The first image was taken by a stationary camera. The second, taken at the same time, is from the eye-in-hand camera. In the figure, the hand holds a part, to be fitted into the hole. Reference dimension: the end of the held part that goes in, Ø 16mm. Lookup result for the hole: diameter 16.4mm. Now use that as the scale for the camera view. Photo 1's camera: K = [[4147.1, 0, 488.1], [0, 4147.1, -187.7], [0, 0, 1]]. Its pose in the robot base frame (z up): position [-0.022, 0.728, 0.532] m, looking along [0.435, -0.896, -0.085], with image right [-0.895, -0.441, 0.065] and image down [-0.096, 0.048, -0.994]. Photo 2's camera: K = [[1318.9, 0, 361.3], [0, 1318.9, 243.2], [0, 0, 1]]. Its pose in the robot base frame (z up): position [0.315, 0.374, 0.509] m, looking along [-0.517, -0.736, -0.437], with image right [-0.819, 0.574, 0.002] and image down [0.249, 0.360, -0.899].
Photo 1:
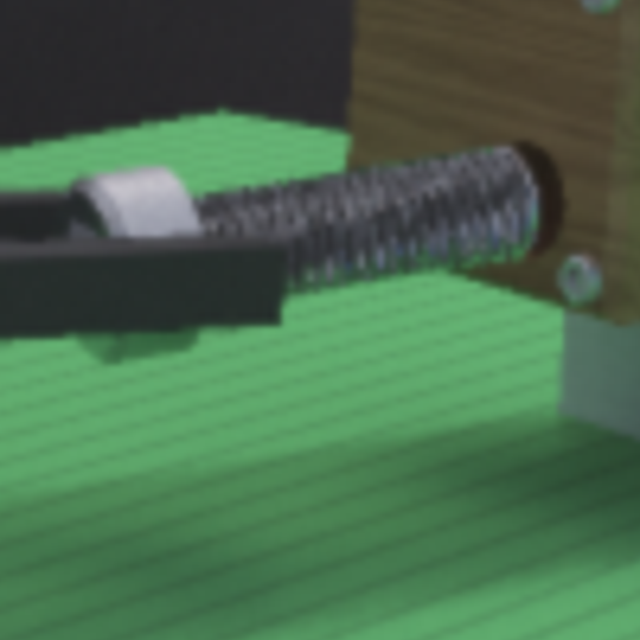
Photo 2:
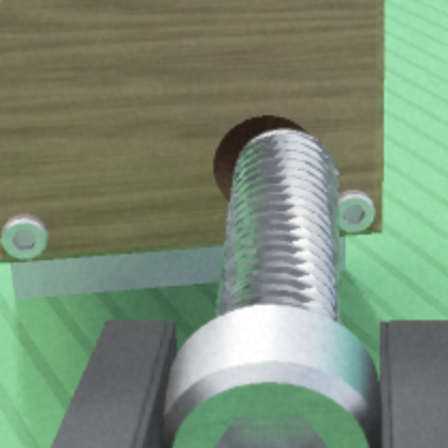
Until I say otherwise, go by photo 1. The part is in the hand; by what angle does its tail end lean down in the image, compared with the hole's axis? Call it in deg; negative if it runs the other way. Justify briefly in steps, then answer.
Tip at (511, 201)
30 mm back along its center line: (318, 233)
If it were straight, that would be at (338, 215)
The difference has a component of 15.9 px down in the image
At about 7.51 px/mm, that's 15.9 / 7.51 = 2.1 mm
Its tail end leans asin(2.1 / 30) = 4° that way, so its tip points up in the image
Answer: +4
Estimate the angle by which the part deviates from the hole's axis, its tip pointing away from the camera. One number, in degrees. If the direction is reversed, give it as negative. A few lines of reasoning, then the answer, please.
If it were straight, the part would be seen about 50° from end-on
It's seen about 61° from end-on
Its tail end leans 61 - 50 = 11° farther from the camera, so its tip points closer to the camera
Answer: -11
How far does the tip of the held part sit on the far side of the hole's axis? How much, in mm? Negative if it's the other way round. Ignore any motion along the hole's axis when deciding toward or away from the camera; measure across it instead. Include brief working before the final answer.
Photo 1: tip at (511, 201), hole at (526, 200)
Photo 2: tip at (285, 173), hole at (266, 165)
Let g be the gap along the axis, d the offset away from photo 1's camera, and s the offset downward in photo 1
s ≈ 0.0 mm
In photo 1 it looks 2.2 mm out along the axis: 0.77 g + 0.64 d = 2.2
In photo 2 it looks 2.4 mm across the axis (right is positive): -1.0 d - 0.03 s = 2.4
Solving: g = 4.9 mm, d = -2.4 mm
Answer: -2.4
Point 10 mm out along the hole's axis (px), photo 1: (471, 204)
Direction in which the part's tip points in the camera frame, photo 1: [0.86, -0.10, 0.49]
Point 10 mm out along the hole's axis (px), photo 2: (274, 191)
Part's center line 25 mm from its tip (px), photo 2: (281, 263)
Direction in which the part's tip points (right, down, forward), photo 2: [-0.02, -0.53, 0.84]
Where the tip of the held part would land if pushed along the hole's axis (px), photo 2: (281, 160)
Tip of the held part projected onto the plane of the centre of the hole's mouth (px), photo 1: (538, 199)
